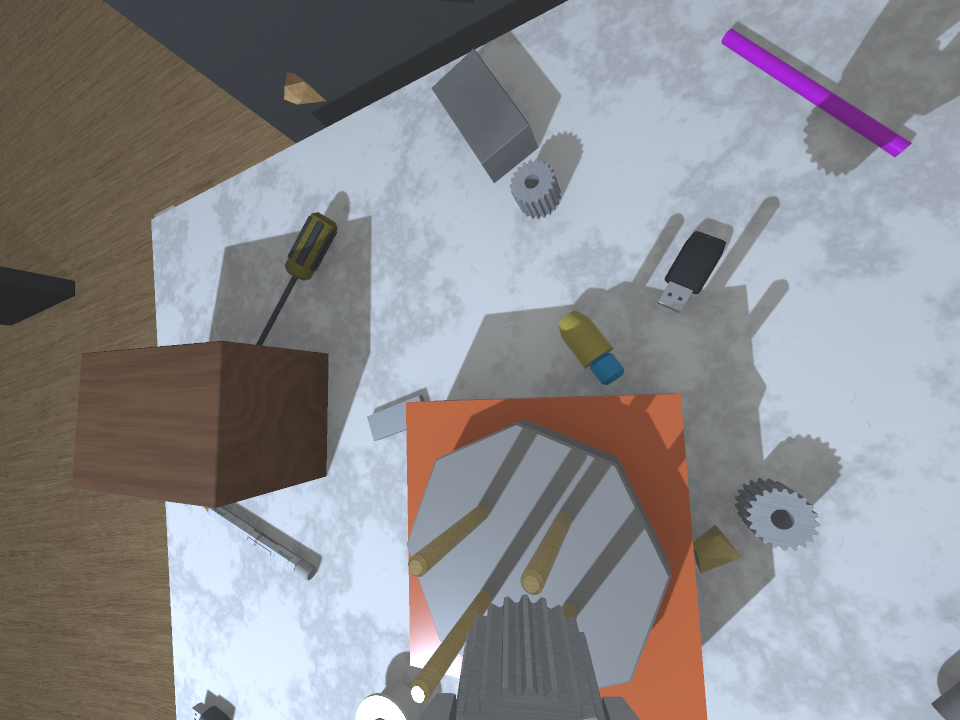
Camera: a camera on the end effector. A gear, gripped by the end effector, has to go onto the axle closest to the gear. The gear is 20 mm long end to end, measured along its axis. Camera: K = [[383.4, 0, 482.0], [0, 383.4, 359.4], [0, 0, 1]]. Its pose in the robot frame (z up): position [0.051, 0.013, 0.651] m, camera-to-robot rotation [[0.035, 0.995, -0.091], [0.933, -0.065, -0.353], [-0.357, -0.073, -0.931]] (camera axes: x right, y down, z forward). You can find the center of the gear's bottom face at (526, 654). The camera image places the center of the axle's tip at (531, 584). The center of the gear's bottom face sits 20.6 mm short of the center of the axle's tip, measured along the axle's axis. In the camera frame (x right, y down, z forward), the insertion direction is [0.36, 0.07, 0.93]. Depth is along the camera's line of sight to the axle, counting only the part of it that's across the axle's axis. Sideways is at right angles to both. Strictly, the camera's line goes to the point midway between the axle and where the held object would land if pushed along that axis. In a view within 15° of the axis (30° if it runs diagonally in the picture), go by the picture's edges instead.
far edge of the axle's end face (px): (527, 591)
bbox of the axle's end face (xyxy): [523, 575, 539, 592]
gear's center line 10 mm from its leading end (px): (528, 700)
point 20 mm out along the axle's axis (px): (508, 629)
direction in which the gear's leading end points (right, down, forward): [0.07, -0.06, 1.00]
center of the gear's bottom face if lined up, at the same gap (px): (507, 630)
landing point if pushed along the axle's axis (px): (546, 602)
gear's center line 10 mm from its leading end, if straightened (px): (512, 689)

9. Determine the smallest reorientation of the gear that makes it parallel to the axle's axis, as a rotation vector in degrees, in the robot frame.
[16, -9, 0]

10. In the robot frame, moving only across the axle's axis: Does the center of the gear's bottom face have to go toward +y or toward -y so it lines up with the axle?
-y

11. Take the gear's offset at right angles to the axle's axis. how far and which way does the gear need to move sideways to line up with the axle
5 mm left

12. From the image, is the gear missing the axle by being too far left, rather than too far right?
No

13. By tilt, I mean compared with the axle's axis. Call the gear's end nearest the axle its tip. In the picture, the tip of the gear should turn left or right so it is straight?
right

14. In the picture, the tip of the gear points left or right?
left

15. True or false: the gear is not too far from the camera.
False
